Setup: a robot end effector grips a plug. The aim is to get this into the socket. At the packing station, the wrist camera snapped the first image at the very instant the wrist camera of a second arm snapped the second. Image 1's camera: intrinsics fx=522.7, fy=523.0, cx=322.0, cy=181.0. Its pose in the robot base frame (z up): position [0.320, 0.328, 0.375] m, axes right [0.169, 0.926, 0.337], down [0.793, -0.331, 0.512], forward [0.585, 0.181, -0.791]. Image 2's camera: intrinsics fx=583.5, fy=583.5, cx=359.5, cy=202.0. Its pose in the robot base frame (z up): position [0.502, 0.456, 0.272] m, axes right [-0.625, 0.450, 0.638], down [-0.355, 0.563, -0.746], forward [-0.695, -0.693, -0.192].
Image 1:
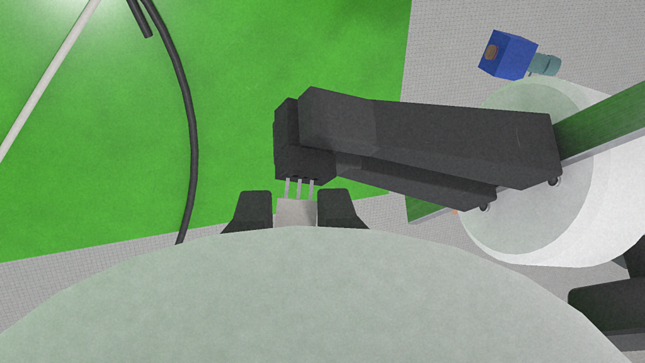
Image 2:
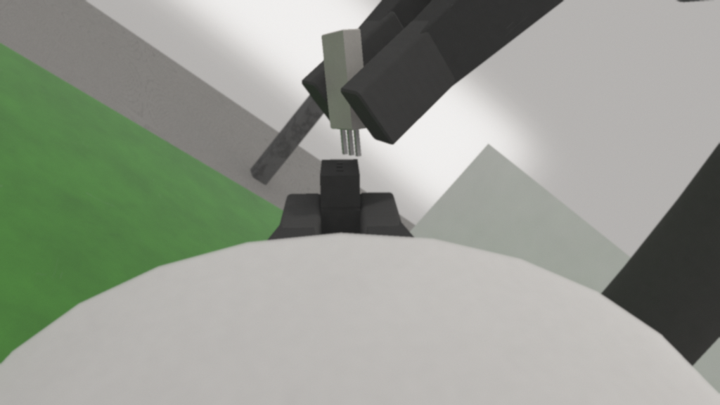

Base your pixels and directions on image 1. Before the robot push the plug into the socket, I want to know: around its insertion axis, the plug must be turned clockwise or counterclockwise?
Clockwise

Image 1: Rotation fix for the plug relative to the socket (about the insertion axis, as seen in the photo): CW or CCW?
CW

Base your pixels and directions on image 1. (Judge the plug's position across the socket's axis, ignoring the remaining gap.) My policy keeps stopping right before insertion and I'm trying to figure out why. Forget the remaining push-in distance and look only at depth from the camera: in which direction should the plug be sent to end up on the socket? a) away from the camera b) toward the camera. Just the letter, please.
a

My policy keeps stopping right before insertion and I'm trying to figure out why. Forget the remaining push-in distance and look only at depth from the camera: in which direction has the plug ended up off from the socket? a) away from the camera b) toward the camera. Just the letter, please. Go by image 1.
b

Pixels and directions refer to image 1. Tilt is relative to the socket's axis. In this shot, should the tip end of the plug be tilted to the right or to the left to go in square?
It should be tilted to the left.

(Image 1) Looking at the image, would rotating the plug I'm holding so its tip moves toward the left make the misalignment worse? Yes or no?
No

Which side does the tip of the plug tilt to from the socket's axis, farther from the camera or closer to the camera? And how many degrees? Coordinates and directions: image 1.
1° closer
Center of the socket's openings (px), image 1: (305,178)
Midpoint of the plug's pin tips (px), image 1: (300,179)
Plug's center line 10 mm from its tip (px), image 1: (296,212)
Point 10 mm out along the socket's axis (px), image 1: (307,209)
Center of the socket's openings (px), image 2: (339,166)
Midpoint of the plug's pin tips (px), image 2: (351,155)
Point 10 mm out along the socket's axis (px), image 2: (339,125)
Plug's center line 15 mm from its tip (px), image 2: (345,93)
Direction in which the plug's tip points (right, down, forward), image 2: [0.09, 0.97, 0.21]
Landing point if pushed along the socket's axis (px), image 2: (351,163)
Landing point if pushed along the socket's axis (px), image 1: (299,173)
